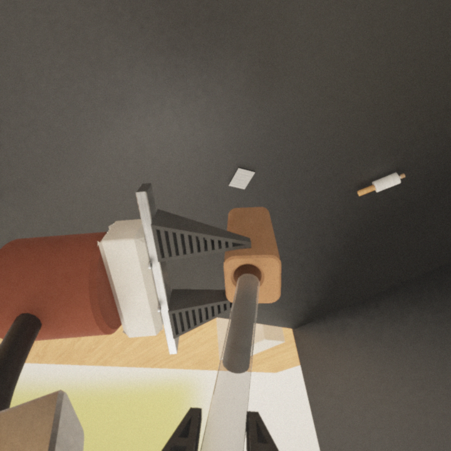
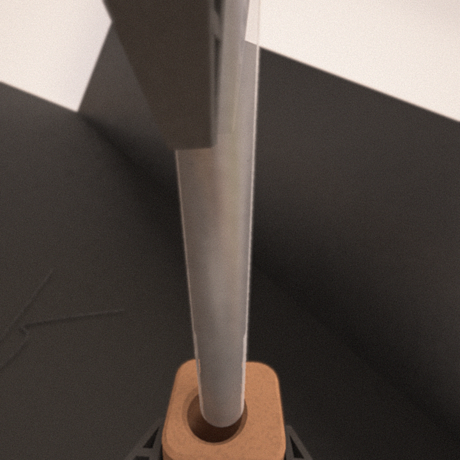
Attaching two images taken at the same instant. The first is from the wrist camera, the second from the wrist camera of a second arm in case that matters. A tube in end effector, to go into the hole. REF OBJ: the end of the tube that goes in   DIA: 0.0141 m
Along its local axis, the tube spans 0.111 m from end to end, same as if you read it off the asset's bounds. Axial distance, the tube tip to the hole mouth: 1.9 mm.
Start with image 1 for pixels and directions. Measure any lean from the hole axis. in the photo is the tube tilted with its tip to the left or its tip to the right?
right
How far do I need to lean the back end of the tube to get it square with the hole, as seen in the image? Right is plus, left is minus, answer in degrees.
7°
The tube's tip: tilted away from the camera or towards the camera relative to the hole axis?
Away
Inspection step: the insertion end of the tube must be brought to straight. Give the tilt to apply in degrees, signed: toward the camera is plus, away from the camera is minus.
2°
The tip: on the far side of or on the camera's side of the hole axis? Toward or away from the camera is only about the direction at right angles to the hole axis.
Far side
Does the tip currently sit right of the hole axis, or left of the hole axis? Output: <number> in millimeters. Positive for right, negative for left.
1
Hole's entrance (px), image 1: (247, 277)
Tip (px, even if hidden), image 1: (248, 282)
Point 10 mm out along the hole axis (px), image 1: (248, 287)
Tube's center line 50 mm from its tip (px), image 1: (239, 343)
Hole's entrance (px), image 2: (214, 410)
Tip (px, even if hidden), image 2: (222, 404)
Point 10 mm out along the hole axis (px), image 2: (215, 388)
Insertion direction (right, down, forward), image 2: [-0.04, 0.91, 0.41]
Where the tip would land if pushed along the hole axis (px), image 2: (221, 408)
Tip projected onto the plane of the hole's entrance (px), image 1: (248, 280)
